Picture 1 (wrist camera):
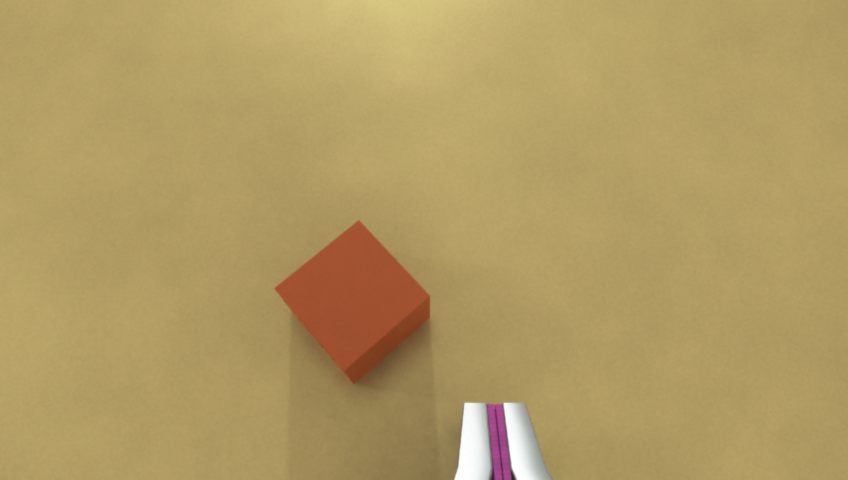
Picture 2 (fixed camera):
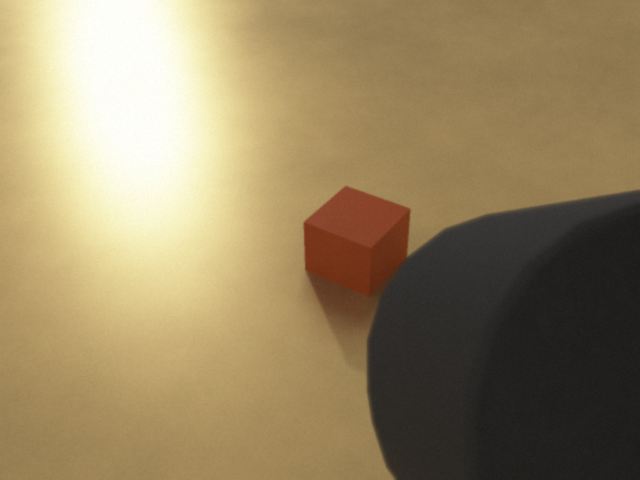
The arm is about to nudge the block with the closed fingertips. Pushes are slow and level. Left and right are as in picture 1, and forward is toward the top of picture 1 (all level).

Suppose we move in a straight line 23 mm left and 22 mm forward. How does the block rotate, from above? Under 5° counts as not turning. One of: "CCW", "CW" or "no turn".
no turn
